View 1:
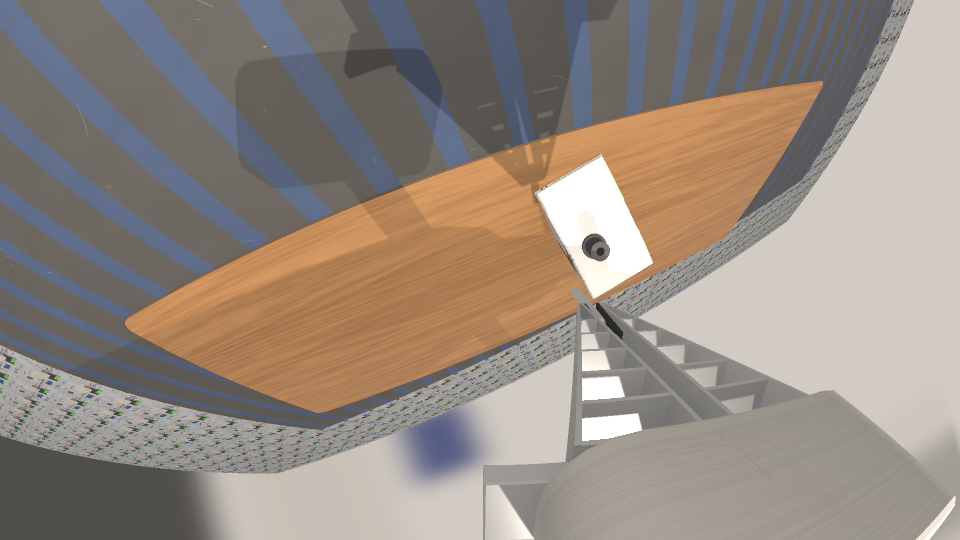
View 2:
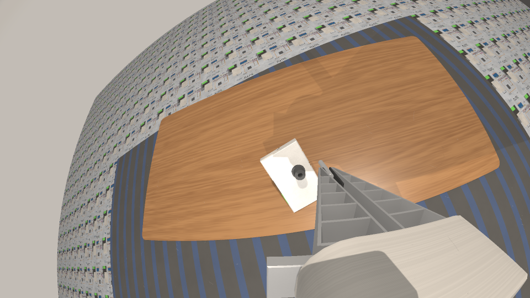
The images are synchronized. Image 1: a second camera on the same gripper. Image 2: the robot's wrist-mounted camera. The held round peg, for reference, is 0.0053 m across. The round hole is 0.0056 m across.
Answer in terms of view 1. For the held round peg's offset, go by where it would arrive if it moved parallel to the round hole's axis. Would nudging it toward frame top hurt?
No
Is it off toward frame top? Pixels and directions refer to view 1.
No
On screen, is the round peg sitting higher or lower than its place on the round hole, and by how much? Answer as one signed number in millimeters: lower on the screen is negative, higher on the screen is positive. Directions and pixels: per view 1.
-20 mm
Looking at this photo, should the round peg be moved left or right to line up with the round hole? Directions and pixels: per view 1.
It should be moved right.
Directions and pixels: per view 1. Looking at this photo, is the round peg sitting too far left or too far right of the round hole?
It's sitting too far left.
